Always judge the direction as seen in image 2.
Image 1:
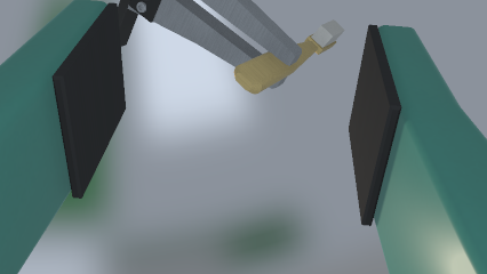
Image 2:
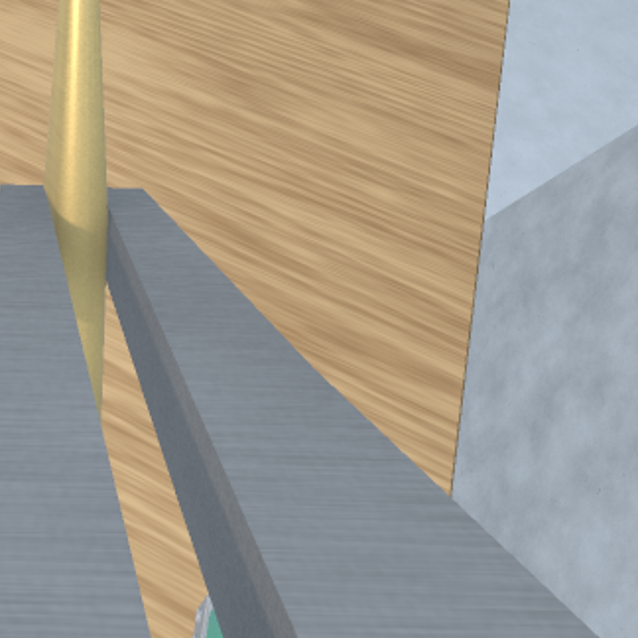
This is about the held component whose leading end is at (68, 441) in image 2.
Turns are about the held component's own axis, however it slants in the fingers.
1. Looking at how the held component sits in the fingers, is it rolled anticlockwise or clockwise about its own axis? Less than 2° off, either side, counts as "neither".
Anticlockwise
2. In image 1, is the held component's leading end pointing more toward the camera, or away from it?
Toward
